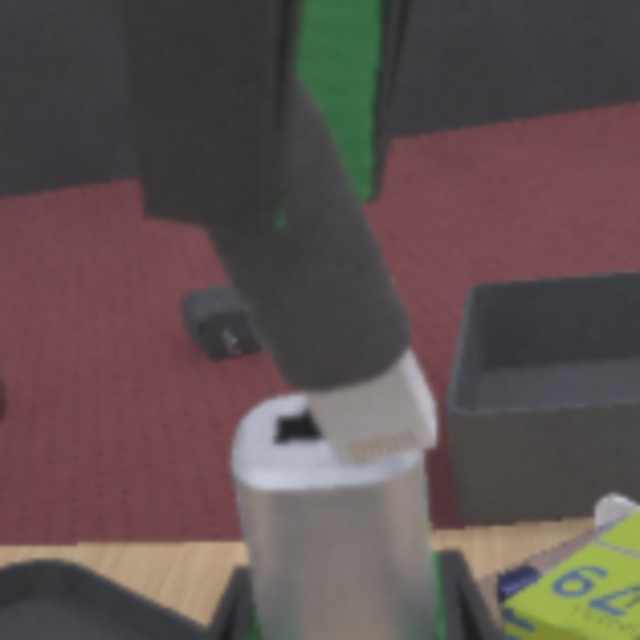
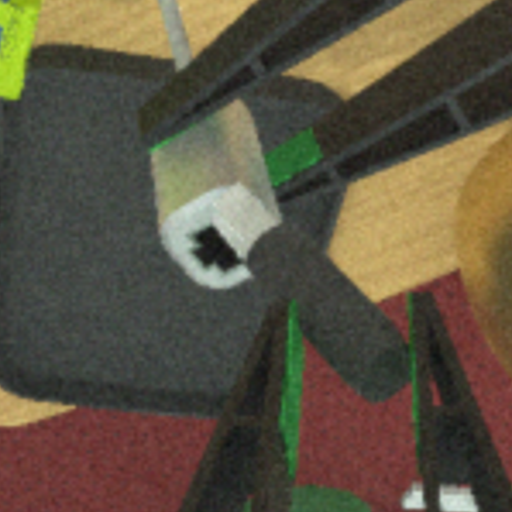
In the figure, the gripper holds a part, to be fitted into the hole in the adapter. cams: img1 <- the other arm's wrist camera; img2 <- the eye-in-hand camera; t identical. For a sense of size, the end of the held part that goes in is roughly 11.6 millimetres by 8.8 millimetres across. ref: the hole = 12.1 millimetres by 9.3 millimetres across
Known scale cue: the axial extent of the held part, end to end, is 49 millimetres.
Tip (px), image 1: (388, 436)
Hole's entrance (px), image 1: (323, 426)
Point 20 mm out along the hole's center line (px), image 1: (304, 279)
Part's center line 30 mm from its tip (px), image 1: (299, 249)
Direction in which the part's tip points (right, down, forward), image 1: [0.30, 0.78, 0.55]
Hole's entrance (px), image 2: (222, 246)
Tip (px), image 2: (237, 208)
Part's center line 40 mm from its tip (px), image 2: (356, 339)
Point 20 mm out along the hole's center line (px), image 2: (236, 312)
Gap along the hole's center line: 2.6 mm
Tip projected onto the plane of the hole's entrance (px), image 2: (235, 200)
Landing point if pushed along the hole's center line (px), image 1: (390, 455)
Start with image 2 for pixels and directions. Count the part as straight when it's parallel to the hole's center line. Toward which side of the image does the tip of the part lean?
Left
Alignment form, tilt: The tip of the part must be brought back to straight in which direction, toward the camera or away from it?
The tip must be brought back 6° away from the camera.
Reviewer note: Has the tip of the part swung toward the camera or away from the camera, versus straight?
The tip has swung 6° toward the camera.
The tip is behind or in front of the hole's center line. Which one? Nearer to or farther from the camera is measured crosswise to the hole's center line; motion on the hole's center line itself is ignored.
In front
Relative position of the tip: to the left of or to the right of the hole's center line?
Right
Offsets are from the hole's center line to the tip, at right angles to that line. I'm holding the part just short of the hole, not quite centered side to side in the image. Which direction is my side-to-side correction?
Leftward.
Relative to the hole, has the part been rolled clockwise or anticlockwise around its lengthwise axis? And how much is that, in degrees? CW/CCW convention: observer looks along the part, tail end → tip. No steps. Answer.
Clockwise, 3°
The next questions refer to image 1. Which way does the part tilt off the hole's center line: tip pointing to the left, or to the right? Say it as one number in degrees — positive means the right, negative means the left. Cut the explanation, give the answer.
14
